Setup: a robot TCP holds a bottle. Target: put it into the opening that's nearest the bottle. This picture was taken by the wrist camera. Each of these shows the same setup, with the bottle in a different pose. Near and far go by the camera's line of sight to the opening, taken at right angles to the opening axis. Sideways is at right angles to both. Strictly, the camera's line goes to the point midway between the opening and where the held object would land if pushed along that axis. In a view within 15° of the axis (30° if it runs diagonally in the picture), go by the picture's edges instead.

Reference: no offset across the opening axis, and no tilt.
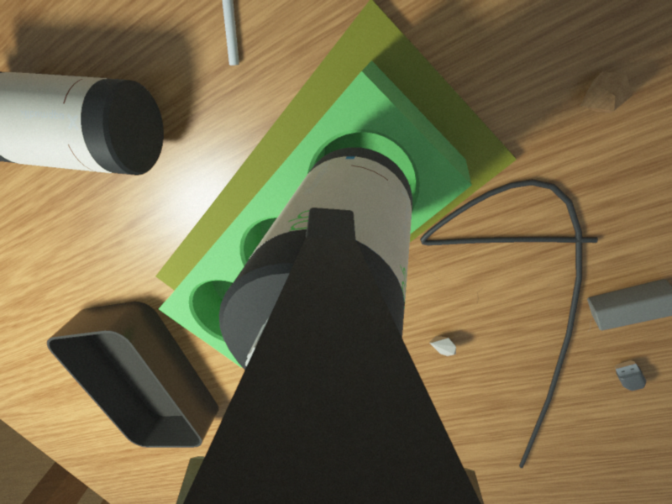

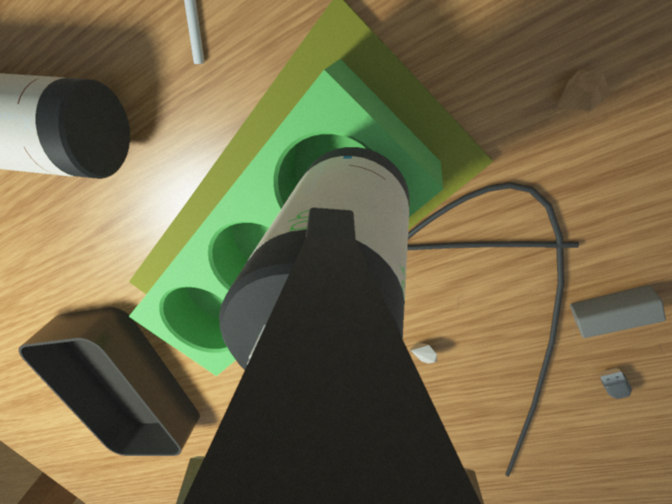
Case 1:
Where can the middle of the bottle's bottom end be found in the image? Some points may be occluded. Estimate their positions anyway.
(354, 199)
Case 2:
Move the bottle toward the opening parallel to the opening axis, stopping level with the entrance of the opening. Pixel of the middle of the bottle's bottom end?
(355, 195)

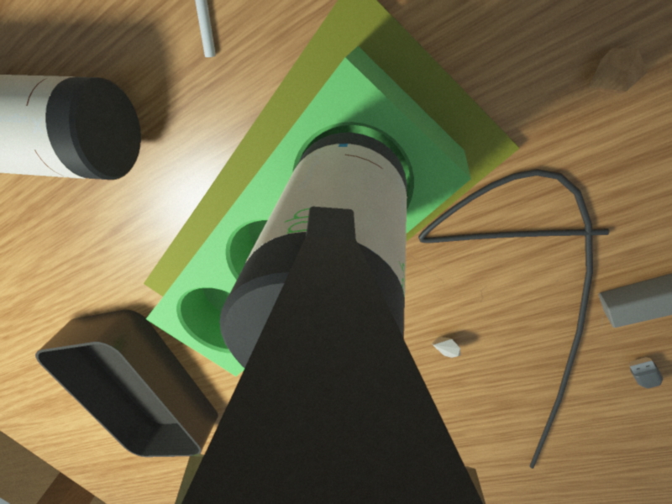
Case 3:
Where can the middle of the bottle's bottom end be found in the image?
(350, 185)
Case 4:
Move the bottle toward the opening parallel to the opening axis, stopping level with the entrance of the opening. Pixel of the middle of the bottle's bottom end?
(350, 184)

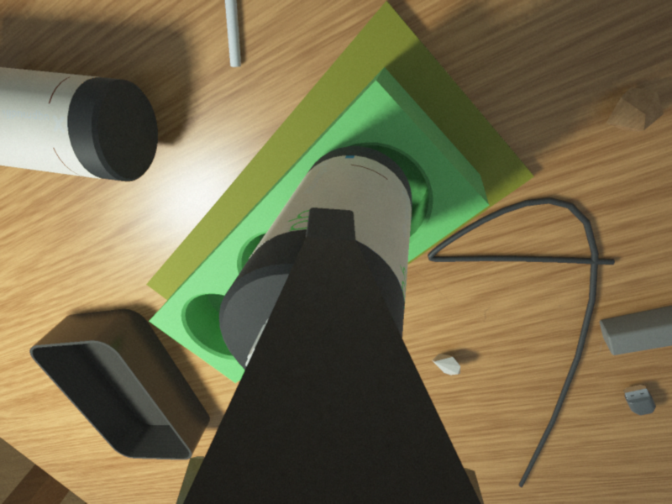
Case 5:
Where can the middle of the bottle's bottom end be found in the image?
(356, 199)
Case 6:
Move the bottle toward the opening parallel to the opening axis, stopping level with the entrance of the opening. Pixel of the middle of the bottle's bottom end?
(356, 198)

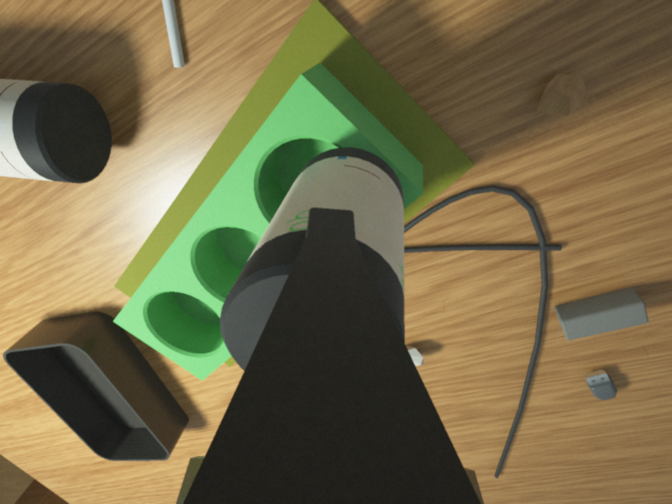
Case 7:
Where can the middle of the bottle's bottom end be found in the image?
(348, 199)
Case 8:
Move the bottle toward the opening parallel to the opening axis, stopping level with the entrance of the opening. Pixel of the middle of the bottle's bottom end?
(348, 198)
